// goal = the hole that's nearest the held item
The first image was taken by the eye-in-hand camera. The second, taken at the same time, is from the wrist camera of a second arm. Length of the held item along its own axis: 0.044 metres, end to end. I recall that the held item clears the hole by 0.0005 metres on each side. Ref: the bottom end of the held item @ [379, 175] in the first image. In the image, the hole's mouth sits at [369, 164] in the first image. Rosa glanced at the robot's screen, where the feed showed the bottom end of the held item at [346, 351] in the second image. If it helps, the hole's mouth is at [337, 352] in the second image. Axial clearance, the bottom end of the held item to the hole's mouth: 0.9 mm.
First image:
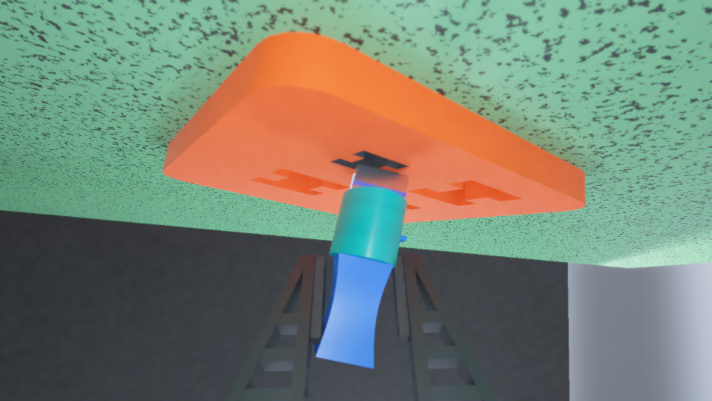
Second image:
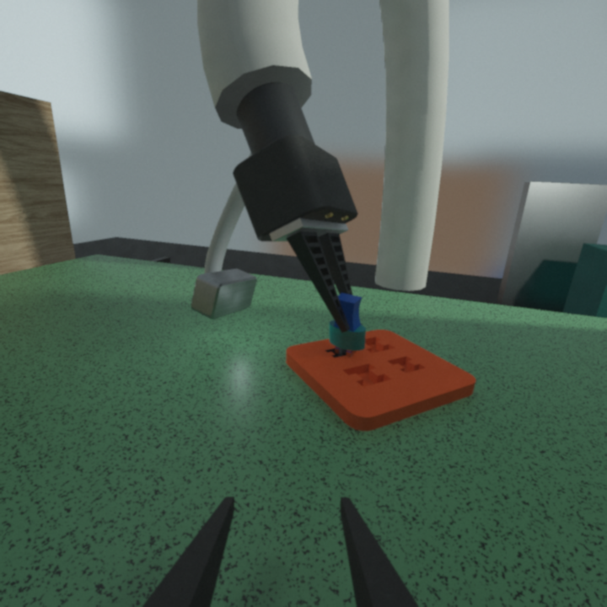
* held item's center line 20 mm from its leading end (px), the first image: [362, 252]
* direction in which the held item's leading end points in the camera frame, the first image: [0.21, -0.95, 0.24]
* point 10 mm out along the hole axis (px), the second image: [338, 340]
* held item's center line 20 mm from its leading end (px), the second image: [347, 328]
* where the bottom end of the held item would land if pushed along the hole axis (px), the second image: [346, 352]
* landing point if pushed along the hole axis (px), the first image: [379, 172]
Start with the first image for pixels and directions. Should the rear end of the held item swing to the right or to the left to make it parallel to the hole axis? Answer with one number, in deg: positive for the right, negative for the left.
+6.2
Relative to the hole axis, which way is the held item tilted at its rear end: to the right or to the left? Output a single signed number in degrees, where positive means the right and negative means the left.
-6.2
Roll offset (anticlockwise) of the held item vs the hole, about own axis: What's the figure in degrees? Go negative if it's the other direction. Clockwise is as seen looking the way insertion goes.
+28.7
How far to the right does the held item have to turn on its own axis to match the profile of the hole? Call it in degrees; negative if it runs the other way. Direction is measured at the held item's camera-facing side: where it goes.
+28.7
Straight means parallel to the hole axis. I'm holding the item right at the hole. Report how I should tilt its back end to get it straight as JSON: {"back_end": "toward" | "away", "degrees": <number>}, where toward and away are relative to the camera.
{"back_end": "away", "degrees": 1.8}
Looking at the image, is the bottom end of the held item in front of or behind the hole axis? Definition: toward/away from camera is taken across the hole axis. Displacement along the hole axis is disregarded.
behind
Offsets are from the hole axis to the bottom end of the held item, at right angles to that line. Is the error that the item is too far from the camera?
Yes
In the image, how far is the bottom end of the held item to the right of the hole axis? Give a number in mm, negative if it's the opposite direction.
+3
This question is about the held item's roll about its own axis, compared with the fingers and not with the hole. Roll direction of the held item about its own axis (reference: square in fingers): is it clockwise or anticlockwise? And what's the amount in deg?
clockwise, 8.3°
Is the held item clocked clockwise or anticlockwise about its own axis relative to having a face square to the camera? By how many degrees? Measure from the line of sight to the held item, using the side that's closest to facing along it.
clockwise, 7.7°
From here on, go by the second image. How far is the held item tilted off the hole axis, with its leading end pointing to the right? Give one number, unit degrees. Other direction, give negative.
+3.4
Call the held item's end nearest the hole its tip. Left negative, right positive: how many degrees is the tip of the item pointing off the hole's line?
3.4°
